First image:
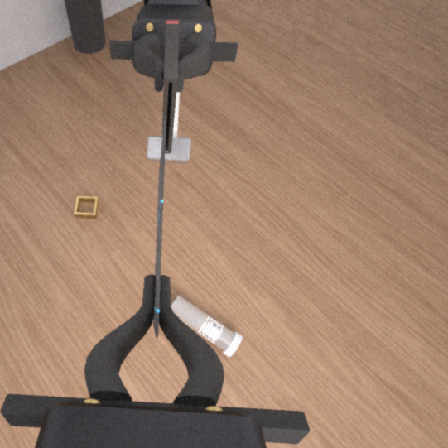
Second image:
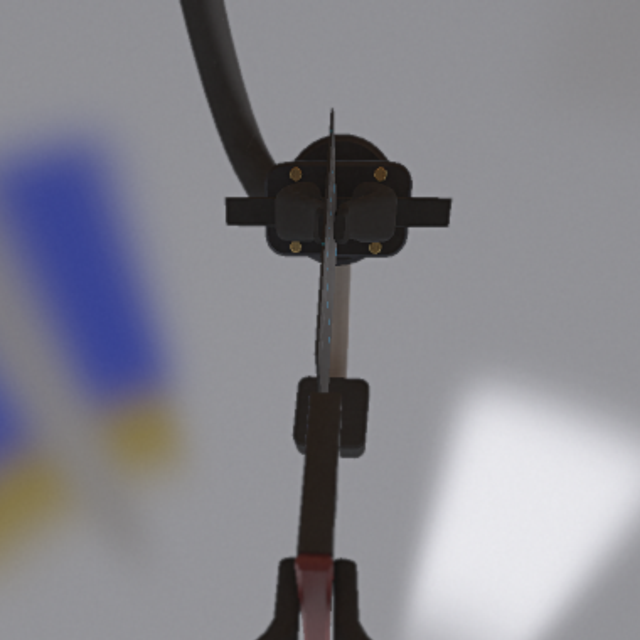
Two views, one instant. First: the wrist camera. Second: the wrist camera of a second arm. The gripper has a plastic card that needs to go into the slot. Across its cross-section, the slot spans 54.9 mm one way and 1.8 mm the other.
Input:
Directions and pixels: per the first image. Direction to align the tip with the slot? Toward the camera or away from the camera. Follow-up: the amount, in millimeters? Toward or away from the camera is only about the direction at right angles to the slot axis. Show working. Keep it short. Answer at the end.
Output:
Tip at (161, 149), slot at (168, 122)
Gap along the axis ≈ 29.9 mm
Pushed straight in, it lands at (163, 100)
Its miss has a component of 22.3 px toward the camera
Scale that way ≈ 1.33 px/mm
Offset = 22.3 / 1.33 = 16.8 mm
Answer: Away, 16.8 mm
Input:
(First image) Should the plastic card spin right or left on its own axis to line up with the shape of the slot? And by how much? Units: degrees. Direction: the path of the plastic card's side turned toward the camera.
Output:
Left, 2°
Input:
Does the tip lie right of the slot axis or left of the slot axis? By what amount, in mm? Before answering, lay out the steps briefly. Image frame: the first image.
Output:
Tip at (161, 149), slot at (168, 122)
Gap along the axis ≈ 29.9 mm
Pushed straight in, it lands at (163, 100)
Its miss has a component of 5.3 px left
Scale that way ≈ 1.83 px/mm
Offset = 5.3 / 1.83 = 2.9 mm
Answer: Left, 2.9 mm
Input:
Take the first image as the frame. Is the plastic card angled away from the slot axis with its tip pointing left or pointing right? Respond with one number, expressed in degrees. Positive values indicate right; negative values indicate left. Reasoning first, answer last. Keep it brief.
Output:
Tip at (161, 149)
50 mm back along its center line: (158, 249)
If it were straight, that would be at (158, 246)
The difference has a component of 0.8 px left
At about 2.19 px/mm, that's 0.8 / 2.19 = 0.4 mm
Its back end leans asin(0.4 / 50) = 0° that way
Answer: 0
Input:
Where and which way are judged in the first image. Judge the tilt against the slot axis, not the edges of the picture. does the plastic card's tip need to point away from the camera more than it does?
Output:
yes
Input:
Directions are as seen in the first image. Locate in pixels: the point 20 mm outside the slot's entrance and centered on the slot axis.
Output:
(167, 152)
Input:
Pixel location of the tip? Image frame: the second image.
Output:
(320, 406)
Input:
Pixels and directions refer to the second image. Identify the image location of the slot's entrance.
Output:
(325, 465)
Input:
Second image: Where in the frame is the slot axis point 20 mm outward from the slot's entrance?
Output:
(329, 400)
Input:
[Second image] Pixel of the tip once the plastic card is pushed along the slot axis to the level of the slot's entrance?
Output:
(314, 495)
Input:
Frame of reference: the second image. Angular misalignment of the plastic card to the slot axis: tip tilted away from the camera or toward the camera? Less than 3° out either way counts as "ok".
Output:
Away
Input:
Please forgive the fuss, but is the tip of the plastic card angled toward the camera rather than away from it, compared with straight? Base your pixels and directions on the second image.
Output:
No
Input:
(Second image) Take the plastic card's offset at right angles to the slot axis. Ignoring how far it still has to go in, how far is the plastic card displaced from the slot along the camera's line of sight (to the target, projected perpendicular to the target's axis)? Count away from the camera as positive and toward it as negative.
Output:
+16.7 mm
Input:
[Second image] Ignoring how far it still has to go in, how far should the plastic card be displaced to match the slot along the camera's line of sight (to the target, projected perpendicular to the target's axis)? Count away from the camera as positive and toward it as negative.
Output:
-16.7 mm
